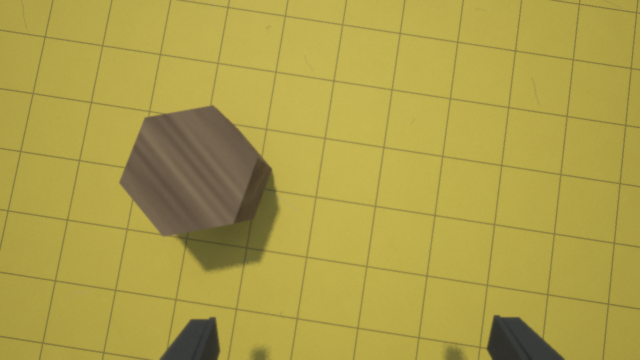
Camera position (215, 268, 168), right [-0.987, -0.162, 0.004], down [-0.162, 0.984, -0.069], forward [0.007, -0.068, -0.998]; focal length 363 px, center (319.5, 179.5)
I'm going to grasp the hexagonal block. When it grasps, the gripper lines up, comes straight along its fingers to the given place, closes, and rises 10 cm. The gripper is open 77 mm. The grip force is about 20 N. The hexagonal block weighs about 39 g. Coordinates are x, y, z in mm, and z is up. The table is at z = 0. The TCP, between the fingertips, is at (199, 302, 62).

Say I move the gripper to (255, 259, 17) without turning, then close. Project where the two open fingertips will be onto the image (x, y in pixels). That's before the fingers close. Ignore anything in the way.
(135, 169) and (319, 168)

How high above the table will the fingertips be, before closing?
17 mm

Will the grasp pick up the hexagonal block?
Yes.

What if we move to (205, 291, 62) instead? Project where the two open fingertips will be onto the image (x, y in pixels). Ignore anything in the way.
(203, 292) and (472, 290)

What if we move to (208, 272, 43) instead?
(223, 221) and (448, 220)

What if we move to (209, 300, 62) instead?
(184, 320) and (454, 318)

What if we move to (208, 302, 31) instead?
(216, 299) and (423, 297)

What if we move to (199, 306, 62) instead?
(215, 350) and (487, 348)

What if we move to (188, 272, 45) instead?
(279, 232) and (508, 231)
